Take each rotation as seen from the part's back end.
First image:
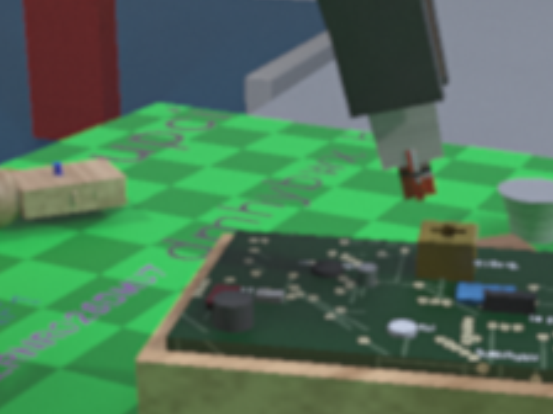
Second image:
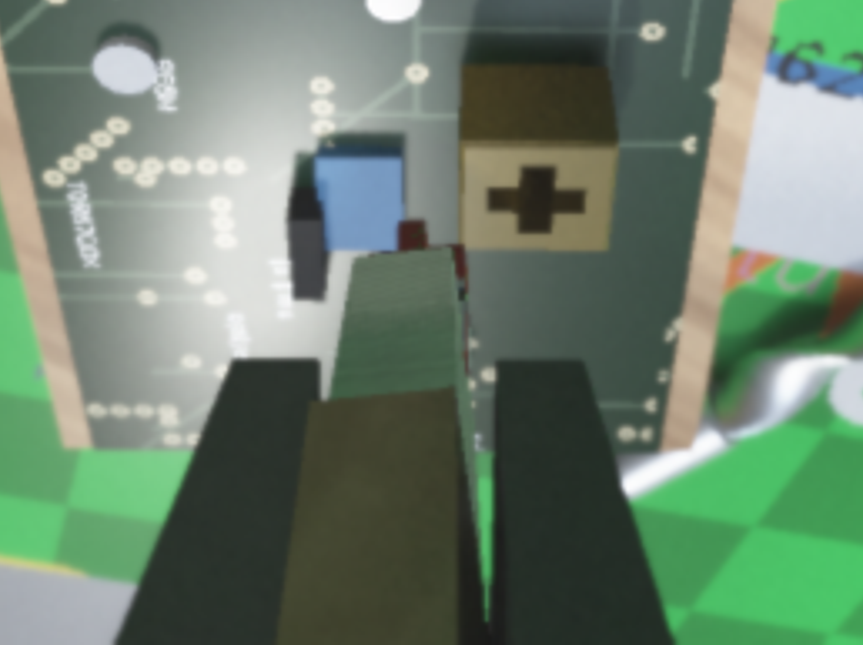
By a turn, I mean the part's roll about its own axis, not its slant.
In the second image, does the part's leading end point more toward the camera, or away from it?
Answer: away
